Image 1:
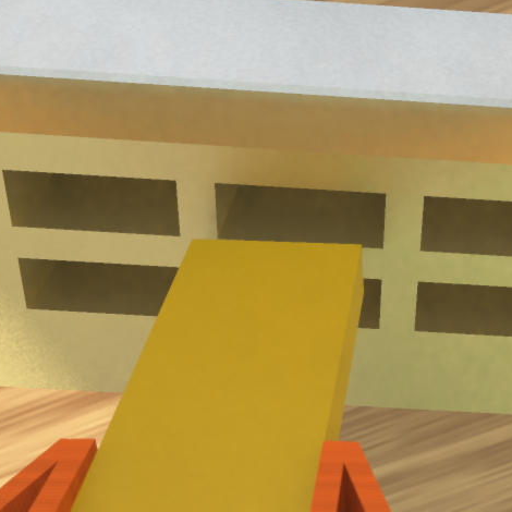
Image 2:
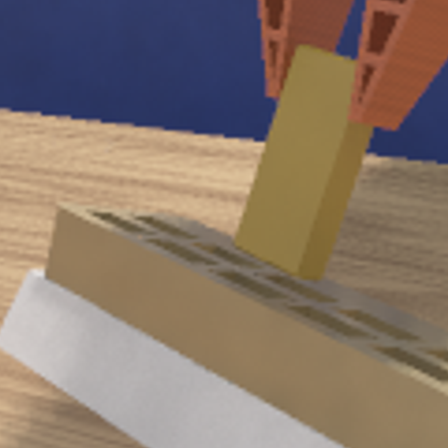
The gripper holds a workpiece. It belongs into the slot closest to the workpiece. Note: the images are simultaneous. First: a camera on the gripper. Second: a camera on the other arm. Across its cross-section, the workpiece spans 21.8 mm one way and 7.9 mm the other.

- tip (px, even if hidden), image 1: [280, 262]
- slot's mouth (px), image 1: [300, 216]
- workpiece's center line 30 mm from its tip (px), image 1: [226, 439]
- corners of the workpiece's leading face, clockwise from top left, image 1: [200, 240], [356, 245], [358, 283], [207, 278]
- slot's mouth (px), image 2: [250, 284]
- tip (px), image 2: [275, 265]
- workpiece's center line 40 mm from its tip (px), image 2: [335, 86]
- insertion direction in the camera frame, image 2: [-0.21, 0.94, 0.27]
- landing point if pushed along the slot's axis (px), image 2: [270, 287]
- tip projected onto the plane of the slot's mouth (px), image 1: [286, 241]
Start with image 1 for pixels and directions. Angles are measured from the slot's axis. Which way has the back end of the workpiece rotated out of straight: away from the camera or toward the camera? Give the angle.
Away from the camera, 5.2°
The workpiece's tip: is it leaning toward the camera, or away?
toward
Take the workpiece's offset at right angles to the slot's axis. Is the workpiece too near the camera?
No
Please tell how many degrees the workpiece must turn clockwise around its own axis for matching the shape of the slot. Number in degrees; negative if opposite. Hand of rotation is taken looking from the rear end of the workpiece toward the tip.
3.4
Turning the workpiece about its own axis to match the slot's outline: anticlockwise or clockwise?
clockwise
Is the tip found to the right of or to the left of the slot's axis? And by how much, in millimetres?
left, 1.0 mm
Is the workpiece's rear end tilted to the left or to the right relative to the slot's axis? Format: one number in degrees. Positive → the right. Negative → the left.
-1.0
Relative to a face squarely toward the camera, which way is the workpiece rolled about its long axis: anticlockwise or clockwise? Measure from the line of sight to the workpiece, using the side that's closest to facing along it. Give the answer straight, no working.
anticlockwise
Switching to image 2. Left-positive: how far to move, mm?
4.4 mm
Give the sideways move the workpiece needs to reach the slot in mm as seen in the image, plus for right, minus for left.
-4.4 mm
